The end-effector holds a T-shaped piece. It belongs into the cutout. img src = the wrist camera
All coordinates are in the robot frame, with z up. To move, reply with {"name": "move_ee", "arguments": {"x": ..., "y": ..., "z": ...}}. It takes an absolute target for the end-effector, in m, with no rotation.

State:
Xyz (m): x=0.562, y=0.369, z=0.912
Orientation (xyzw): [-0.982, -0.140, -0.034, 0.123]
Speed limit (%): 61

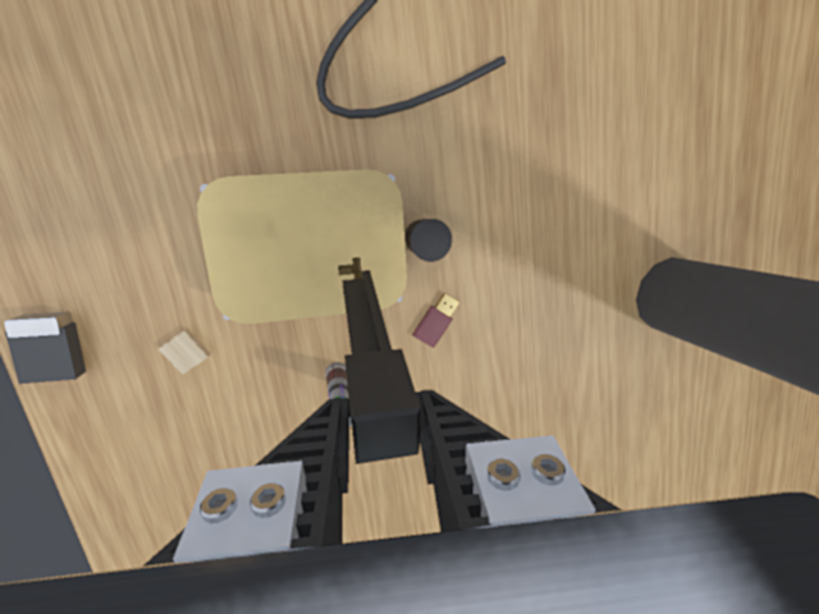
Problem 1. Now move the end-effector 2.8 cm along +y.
{"name": "move_ee", "arguments": {"x": 0.562, "y": 0.397, "z": 0.912}}
